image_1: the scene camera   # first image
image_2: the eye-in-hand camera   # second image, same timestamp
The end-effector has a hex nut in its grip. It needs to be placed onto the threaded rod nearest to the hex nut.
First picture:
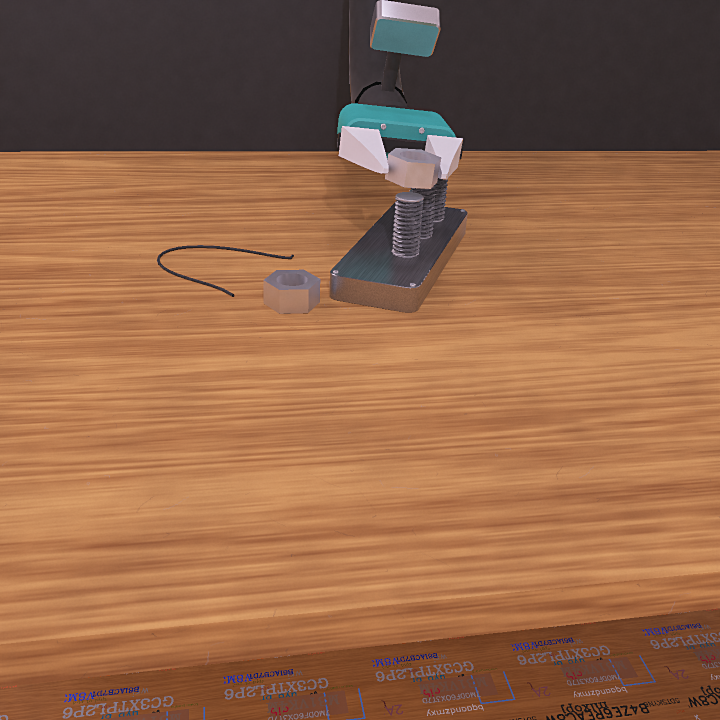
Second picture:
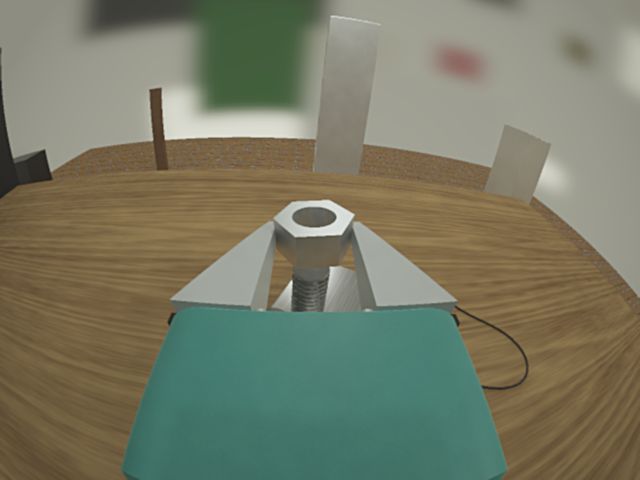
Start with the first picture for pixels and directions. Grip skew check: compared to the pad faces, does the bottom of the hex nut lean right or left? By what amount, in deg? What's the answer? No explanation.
0 degrees
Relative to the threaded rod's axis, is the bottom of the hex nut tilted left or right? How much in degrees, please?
Left, 5 degrees
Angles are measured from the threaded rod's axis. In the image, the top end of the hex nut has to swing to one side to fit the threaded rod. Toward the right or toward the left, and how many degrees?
Toward the left, 5°
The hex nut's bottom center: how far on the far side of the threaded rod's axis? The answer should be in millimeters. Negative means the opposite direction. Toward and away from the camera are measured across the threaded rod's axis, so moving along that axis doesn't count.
-3
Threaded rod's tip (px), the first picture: (409, 195)
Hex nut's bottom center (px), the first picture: (411, 180)
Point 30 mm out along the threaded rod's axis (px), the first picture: (412, 159)
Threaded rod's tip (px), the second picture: (311, 267)
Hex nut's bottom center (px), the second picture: (314, 247)
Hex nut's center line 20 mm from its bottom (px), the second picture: (314, 216)
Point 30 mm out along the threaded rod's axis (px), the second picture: (316, 225)
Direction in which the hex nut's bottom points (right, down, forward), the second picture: [-0.02, 0.83, 0.56]
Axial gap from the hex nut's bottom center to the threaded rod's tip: 14 mm
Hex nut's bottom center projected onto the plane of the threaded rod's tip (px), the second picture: (312, 264)
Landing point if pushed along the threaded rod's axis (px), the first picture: (409, 196)
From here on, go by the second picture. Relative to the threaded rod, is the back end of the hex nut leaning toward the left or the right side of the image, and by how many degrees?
Toward the left side, 5 degrees
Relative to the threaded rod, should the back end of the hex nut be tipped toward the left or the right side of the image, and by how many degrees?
Toward the right side, 5 degrees
